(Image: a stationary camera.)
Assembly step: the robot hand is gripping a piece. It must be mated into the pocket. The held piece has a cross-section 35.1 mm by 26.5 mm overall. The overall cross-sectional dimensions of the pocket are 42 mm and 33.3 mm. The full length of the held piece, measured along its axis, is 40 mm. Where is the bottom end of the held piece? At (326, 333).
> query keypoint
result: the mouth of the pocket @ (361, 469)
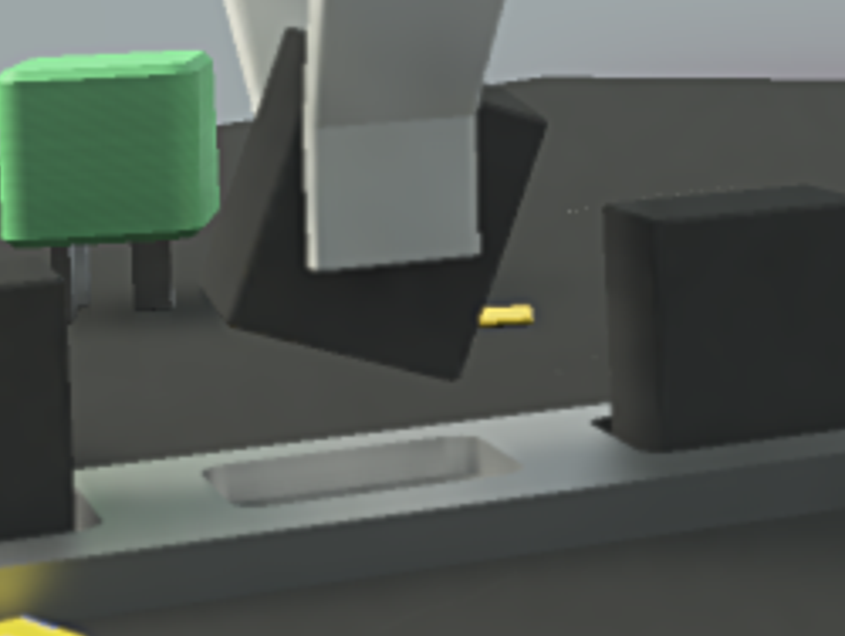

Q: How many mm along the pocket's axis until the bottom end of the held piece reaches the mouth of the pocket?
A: 21 mm

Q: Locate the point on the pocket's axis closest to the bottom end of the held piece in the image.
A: (355, 327)

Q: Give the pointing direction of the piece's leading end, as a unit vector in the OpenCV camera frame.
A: [-0.32, 0.95, -0.03]

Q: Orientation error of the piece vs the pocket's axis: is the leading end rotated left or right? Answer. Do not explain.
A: left

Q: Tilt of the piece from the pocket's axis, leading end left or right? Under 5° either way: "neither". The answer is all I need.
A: left

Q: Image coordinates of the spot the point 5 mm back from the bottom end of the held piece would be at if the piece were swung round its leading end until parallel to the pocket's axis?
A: (325, 298)

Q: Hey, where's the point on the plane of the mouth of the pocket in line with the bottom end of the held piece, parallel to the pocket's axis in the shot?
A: (332, 476)

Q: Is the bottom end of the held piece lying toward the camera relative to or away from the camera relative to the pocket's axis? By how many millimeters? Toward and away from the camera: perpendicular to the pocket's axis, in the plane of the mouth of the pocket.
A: Hard to tell from this view: probably between 7 mm toward and 4 mm away. I'd look again from closer, or from another side.

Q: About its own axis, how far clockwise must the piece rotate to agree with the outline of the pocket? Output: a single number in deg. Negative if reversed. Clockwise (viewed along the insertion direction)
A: 0.0

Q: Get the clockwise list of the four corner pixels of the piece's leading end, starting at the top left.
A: (199, 284), (416, 338), (456, 383), (228, 327)

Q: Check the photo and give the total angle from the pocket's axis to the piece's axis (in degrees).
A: 21.2
